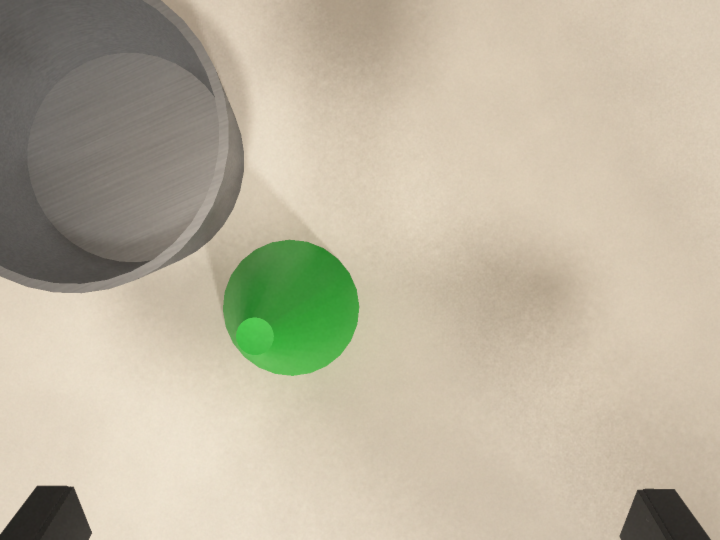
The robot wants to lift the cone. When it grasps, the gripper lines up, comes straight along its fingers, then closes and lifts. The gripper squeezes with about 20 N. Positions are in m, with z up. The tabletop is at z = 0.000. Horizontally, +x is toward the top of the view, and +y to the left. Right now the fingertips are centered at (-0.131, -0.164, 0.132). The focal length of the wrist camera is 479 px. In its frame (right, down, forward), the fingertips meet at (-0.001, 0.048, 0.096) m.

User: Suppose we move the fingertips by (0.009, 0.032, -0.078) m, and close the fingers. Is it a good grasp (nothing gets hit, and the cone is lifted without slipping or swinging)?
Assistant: No.

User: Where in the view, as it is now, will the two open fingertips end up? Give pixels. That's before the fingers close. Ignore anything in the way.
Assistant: (119, 371) and (419, 372)

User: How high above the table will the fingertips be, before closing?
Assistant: 0.055 m

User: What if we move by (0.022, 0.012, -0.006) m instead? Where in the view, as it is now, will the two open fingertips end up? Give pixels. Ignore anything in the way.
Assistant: (43, 393) and (559, 396)

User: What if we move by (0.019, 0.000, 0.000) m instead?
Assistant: (80, 416) and (630, 419)
